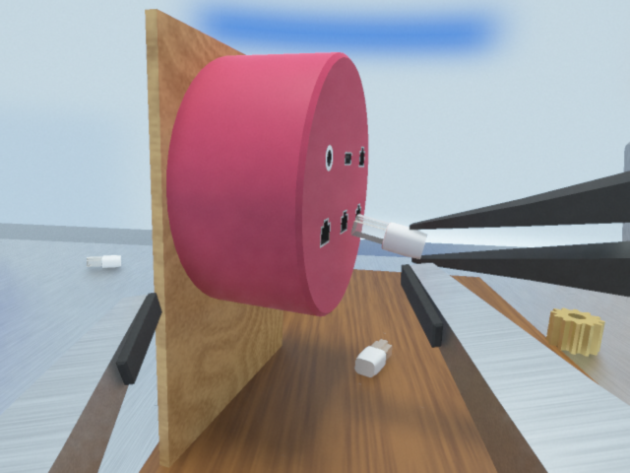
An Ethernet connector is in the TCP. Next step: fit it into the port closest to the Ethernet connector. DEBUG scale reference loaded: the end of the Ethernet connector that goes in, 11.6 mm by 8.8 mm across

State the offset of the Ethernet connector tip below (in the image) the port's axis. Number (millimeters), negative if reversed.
1
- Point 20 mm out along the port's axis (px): (385, 227)
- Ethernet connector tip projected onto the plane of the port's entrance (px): (342, 224)
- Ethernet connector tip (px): (354, 226)
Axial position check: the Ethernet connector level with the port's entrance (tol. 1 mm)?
No
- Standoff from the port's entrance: 6 mm
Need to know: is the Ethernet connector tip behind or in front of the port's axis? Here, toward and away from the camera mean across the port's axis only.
In front
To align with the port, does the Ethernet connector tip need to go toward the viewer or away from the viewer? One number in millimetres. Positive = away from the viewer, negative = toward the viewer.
4
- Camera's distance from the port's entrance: 19.8 cm
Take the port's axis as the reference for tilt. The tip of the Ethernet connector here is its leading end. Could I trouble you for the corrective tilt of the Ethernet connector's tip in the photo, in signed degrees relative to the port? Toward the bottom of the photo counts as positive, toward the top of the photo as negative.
+11°
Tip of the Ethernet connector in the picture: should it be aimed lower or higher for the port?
lower
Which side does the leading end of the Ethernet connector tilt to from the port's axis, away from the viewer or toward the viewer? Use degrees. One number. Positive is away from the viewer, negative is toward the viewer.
-2
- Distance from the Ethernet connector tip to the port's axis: 4 mm
